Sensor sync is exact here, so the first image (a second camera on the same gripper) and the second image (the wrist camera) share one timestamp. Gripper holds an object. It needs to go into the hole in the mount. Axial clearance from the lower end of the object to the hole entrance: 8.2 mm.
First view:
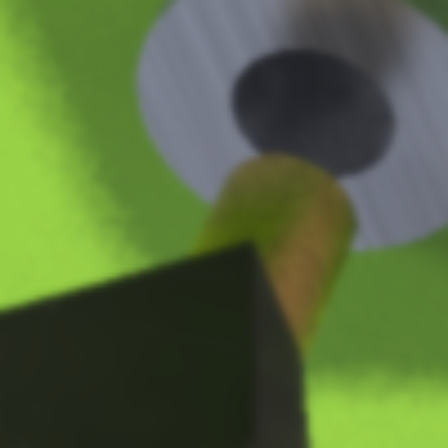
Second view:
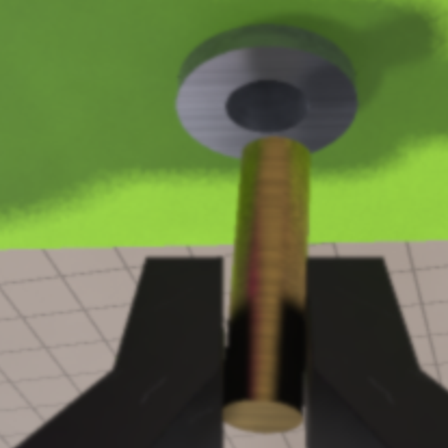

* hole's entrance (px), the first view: x=312, y=115
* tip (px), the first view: x=288, y=211
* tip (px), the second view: x=276, y=157
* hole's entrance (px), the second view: x=267, y=107
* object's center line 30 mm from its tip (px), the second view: x=263, y=381
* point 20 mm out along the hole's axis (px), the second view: x=269, y=235
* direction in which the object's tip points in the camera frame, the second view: [0.06, -0.76, 0.65]
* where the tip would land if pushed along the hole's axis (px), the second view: x=275, y=107
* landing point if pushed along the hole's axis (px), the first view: x=316, y=127

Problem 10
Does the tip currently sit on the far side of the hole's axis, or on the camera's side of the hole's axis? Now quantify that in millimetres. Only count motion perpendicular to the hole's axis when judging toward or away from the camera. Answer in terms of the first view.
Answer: far side, 0.9 mm

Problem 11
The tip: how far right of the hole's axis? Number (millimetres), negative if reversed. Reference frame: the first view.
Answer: 0.5

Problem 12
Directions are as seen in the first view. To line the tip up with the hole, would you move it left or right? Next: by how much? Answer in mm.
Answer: left, 0.5 mm

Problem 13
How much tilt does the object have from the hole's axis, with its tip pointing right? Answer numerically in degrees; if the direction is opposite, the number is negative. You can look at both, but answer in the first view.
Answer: 4

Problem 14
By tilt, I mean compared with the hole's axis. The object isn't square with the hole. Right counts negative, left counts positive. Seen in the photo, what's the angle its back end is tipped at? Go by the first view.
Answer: 4°
